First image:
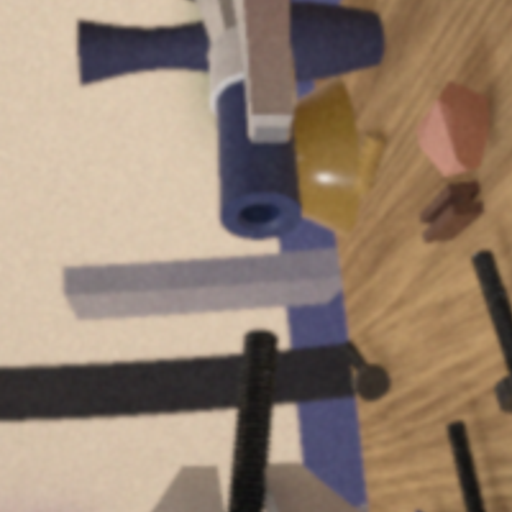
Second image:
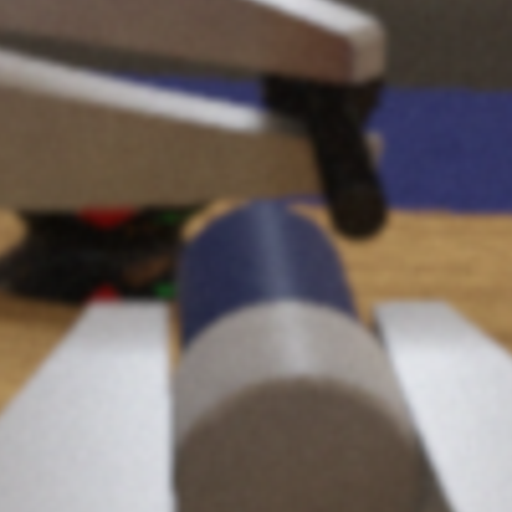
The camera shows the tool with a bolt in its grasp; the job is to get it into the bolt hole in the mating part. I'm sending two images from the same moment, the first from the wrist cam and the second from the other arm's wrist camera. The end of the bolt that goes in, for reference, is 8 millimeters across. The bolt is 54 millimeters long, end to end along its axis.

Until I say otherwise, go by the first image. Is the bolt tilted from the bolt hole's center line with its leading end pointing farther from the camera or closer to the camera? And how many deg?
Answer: 1° farther

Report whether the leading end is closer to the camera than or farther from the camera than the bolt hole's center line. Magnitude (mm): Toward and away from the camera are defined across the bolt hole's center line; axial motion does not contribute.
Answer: 13.4 mm farther

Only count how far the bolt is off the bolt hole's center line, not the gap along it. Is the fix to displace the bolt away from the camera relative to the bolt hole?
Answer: No

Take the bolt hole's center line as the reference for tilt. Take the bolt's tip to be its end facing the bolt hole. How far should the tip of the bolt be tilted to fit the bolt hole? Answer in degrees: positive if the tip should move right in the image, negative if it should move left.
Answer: -7°

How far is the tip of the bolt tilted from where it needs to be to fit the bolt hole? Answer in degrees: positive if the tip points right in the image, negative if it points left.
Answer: +7°

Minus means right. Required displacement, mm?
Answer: -1.4 mm

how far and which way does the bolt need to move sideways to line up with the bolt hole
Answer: 1.4 mm right
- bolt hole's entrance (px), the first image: (261, 217)
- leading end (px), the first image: (261, 336)
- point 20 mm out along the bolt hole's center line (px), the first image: (265, 295)
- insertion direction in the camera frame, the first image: [-0.01, -0.74, 0.67]
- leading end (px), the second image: (359, 216)
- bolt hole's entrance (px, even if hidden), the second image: (260, 280)
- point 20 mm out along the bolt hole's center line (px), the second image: (251, 224)
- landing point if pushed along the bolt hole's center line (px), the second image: (382, 278)
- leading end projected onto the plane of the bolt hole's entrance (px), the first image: (256, 250)
